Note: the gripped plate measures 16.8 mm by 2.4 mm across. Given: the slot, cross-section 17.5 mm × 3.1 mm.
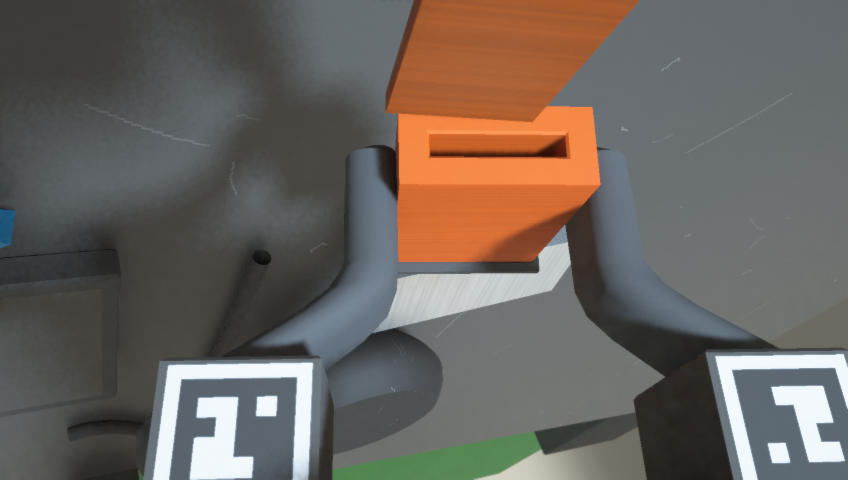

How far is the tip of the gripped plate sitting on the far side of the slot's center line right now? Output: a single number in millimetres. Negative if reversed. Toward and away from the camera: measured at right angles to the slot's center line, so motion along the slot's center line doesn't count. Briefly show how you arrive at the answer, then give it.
Tip at (459, 108), slot at (498, 144)
Gap along the axis ≈ 9.6 mm
Pushed straight in, it lands at (450, 144)
Its miss has a component of 14.9 px nearer to the camera
Scale that way ≈ 7.25 px/mm
Offset = 14.9 / 7.25 = 2.1 mm
=> -2.1
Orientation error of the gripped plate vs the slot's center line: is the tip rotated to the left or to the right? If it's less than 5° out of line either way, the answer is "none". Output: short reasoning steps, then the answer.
Tip at (459, 108)
10 mm back along its center line: (483, 67)
If it were straight, that would be at (472, 60)
The difference has a component of 13.1 px to the right
At about 10.23 px/mm, that's 13.1 / 10.23 = 1.3 mm
Its tail end leans asin(1.3 / 10) = 7° that way, so its tip points to the left
=> left
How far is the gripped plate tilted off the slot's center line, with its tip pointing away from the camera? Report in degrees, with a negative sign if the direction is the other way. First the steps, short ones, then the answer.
If it were straight, the gripped plate would be seen about 28° from end-on
It's seen about 27° from end-on
Its tail end leans 28 - 27 = 1° nearer to the camera, so its tip points further from the camera
=> 1
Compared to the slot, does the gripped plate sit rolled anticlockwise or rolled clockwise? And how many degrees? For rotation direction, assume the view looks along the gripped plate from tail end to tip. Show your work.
Across its tip, its midline runs from (385, 103) to (531, 113)
Matched to the slot, that would run from (385, 103) to (531, 112)
So it's rolled about 0°
=> 0°
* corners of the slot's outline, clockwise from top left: (429, 132), (565, 133), (567, 156), (429, 155)
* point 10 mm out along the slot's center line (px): (514, 107)
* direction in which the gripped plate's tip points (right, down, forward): [-0.18, 0.22, 0.96]
